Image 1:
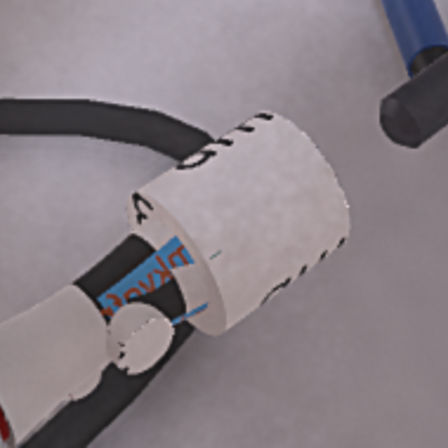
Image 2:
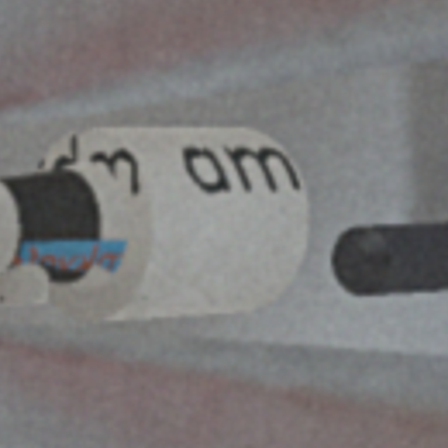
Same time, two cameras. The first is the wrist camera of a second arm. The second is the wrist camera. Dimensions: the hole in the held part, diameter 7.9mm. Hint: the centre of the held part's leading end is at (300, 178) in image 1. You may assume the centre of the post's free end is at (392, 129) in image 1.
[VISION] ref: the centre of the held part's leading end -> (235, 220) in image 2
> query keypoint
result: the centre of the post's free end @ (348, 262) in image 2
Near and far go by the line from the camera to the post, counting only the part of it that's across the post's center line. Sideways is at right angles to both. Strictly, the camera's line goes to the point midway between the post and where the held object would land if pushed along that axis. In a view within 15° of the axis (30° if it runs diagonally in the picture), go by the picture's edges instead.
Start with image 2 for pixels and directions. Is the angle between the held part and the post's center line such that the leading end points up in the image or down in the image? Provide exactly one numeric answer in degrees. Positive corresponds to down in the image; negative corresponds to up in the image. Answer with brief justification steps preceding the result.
Leading end at (235, 220)
20 mm back along its center line: (76, 225)
If it were straight, that would be at (71, 227)
The difference has a component of 1.5 px up in the image
At about 9.95 px/mm, that's 1.5 / 9.95 = 0.2 mm
Its rear end leans asin(0.2 / 20) = 1° that way, so its leading end points down in the image
So: +1

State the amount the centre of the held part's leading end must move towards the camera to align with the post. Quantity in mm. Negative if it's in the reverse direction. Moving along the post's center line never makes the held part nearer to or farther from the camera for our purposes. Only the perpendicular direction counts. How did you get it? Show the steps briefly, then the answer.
Image 2: leading end at (235, 220), post at (348, 262)
Image 1: leading end at (300, 178), post at (392, 129)
Let g be the gap along the axis, d the offset away from image 2's camera, and s the offset downward in image 2
s ≈ -5.0 mm
In image 2 it looks 10.1 mm out along the axis: 0.7 g + 0.72 d + 0.02 s = 10.1
In image 1 it looks -2.0 mm across the axis (down is positive): 0.64 d + 0.77 s = -2.0
Solving: g = 11.6 mm, d = 2.9 mm
So: +2.9

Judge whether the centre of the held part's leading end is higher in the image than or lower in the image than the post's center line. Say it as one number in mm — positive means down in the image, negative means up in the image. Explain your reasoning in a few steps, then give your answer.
Leading end at (235, 220), post at (348, 262)
Gap along the axis ≈ 11.6 mm
Pushed straight on, it lands at (323, 216)
Its miss has a component of 46.8 px up in the image
Scale that way ≈ 9.39 px/mm
Offset = 46.8 / 9.39 = 5.0 mm
So: -5.0

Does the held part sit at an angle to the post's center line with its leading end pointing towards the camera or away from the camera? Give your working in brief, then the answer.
If it were straight, the held part would be seen about 48° from end-on
It's seen about 46° from end-on
Its rear end leans 48 - 46 = 2° towards the camera, so its leading end points away from the camera
So: Away

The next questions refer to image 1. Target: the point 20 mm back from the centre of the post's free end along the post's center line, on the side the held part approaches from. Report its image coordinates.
(269, 220)

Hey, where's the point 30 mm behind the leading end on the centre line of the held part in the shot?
(94, 319)

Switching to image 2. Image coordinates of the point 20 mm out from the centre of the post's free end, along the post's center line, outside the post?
(190, 270)

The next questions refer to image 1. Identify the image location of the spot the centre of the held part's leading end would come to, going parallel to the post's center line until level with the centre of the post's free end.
(368, 128)

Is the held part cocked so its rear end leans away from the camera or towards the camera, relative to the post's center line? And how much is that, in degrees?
Towards, 1°
